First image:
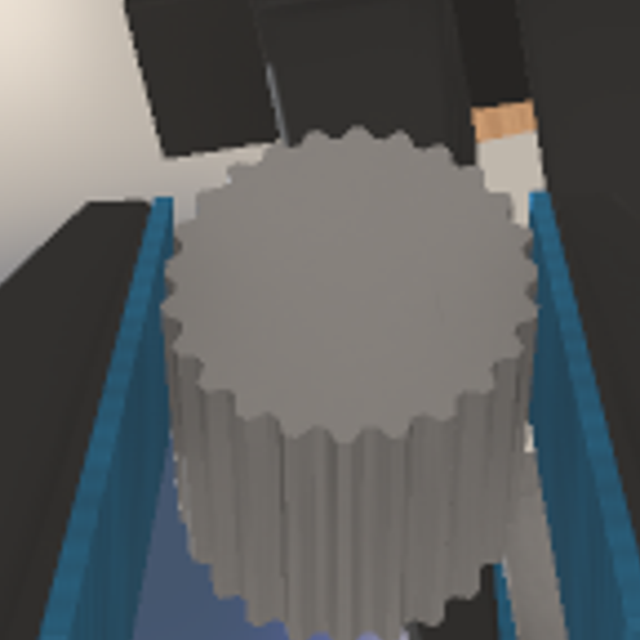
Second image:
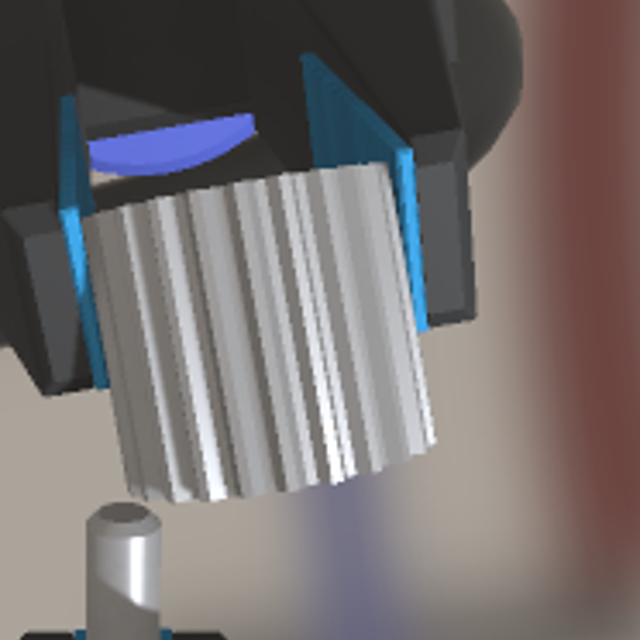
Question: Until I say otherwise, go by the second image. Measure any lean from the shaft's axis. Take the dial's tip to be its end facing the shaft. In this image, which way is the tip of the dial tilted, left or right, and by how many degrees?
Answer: Right, 11 degrees
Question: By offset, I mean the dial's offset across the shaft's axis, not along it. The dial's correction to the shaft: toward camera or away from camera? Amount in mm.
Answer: Toward camera, 1.8 mm.
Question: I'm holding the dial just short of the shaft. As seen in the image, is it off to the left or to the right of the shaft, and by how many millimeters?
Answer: To the right, 11.4 mm
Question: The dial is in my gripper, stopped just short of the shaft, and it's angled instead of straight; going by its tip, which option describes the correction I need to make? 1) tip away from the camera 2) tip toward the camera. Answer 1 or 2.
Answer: 1
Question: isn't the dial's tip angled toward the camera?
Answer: yes
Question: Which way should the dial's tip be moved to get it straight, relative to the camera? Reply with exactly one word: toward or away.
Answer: away
